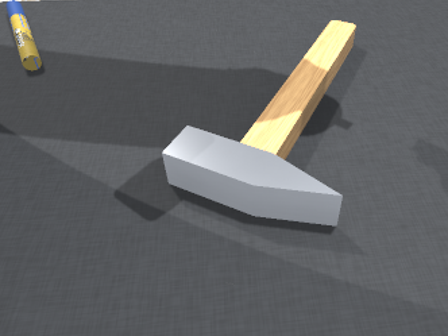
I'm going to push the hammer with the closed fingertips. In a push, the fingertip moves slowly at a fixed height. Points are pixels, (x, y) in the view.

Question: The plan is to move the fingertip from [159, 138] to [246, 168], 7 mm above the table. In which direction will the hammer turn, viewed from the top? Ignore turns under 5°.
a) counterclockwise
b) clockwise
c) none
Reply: c
